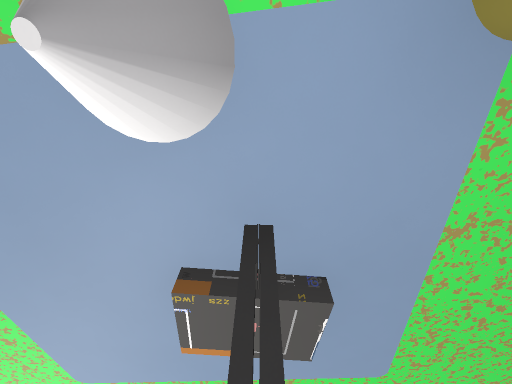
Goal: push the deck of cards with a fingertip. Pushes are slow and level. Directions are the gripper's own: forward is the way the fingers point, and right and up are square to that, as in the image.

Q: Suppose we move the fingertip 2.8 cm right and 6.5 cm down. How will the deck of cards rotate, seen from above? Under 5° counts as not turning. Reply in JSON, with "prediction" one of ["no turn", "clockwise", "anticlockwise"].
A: {"prediction": "clockwise"}

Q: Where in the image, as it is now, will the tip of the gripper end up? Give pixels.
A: (301, 316)

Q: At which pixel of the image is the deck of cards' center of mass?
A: (250, 317)

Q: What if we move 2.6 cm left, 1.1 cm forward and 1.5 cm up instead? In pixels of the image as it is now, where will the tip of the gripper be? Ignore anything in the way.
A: (208, 199)

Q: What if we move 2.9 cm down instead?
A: (258, 276)
